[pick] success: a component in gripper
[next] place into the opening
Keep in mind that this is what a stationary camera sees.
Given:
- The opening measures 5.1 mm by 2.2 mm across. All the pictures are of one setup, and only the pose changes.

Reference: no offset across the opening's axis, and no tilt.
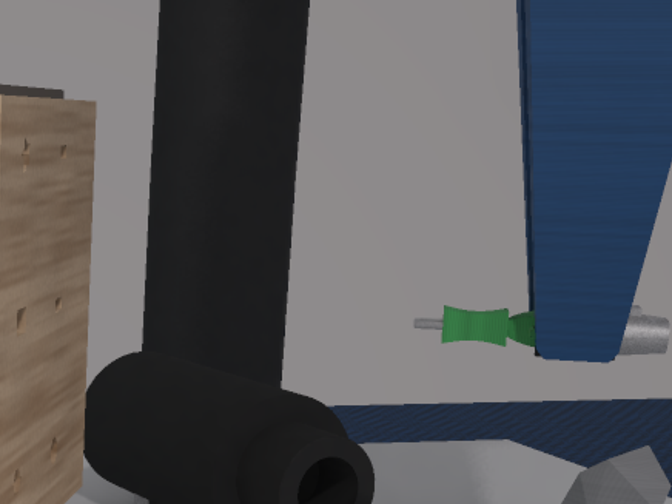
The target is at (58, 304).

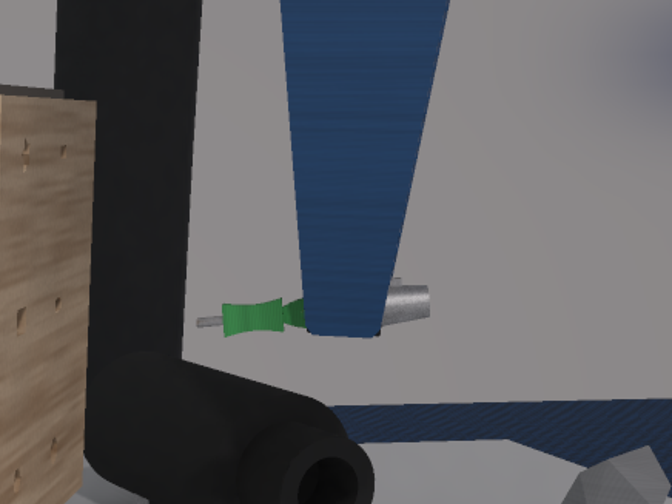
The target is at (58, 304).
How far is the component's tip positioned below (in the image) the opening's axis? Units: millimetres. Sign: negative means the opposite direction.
2.0
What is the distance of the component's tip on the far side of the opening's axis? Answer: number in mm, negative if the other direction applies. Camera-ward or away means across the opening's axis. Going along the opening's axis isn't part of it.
2.9
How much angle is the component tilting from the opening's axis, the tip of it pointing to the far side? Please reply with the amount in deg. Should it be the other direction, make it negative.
-4

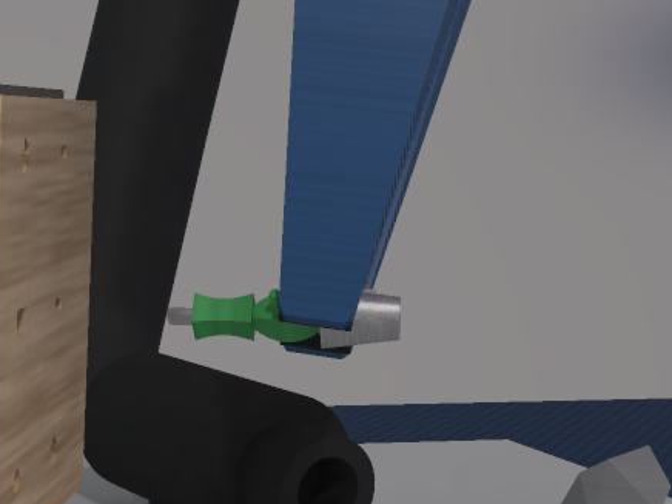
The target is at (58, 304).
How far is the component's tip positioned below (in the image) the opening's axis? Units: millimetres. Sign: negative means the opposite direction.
1.1
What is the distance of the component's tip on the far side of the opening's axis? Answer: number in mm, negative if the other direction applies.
-0.5
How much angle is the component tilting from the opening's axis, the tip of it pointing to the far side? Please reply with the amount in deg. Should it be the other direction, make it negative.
1

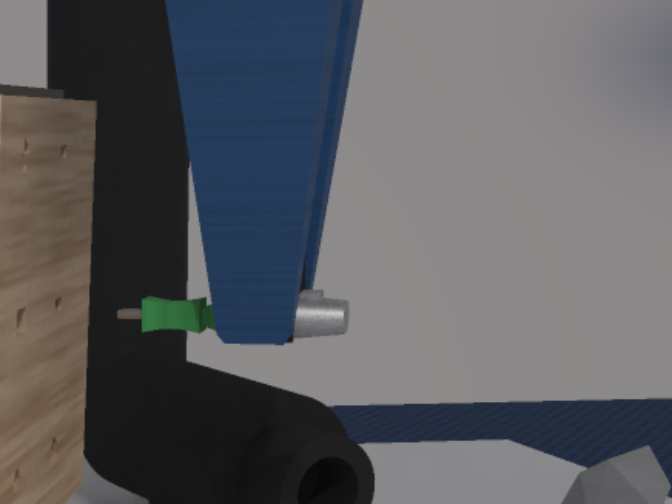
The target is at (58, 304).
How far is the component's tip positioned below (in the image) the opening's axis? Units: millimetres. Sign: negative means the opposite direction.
1.1
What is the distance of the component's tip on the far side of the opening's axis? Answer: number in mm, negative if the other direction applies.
0.1
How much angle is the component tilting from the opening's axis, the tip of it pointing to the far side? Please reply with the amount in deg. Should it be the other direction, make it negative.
3

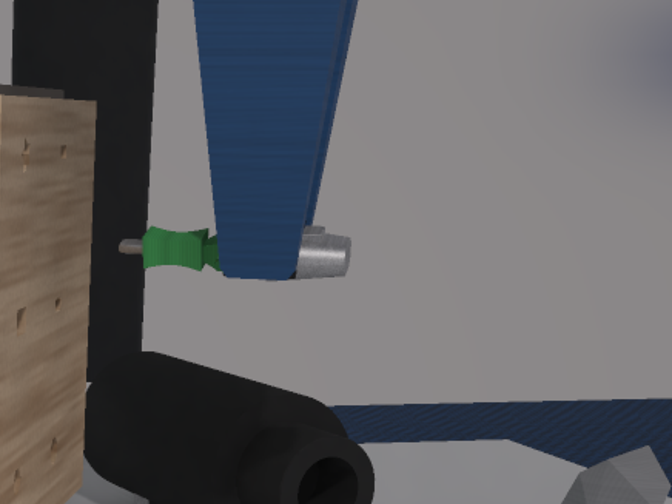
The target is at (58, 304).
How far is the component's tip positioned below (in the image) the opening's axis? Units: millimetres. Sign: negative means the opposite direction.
-11.2
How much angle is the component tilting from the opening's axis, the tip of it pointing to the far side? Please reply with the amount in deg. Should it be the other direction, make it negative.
3

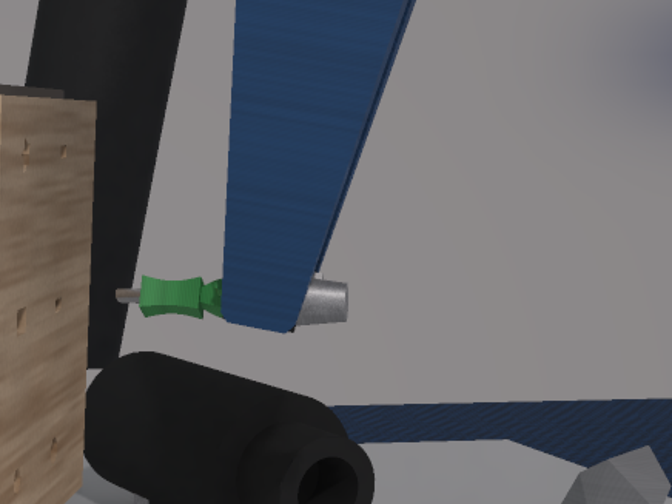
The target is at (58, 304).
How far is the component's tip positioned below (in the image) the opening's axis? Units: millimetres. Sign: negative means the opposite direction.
-2.1
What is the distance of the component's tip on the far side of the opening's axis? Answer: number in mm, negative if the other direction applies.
-2.8
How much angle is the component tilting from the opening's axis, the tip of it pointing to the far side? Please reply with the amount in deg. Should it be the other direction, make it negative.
1

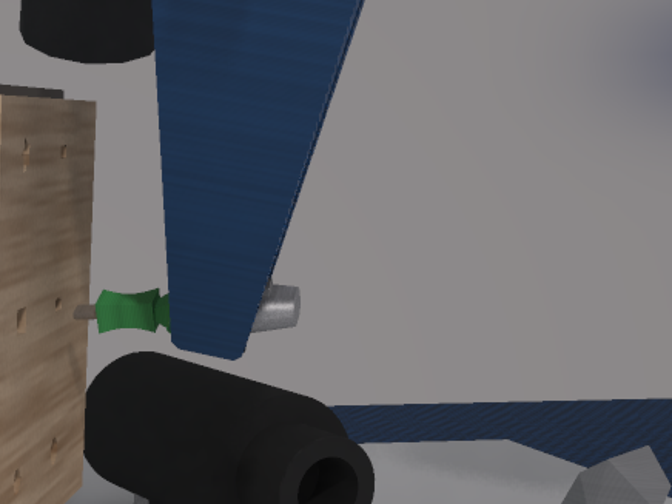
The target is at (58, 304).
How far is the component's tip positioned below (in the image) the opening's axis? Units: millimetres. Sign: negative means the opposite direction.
1.2
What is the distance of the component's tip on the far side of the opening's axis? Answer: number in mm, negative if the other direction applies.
1.8
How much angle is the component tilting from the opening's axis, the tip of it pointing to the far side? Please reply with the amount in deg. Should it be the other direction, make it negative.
4

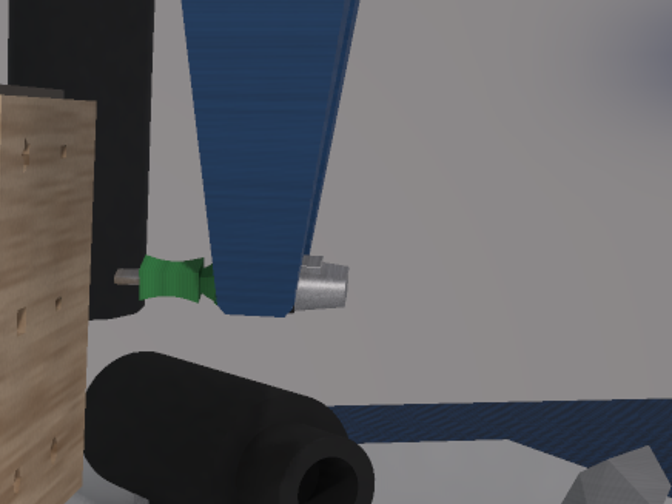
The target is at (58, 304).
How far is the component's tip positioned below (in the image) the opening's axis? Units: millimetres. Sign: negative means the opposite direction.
-5.6
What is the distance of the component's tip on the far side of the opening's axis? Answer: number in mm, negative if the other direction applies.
-3.7
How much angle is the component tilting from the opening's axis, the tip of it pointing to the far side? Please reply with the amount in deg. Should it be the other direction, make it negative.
0
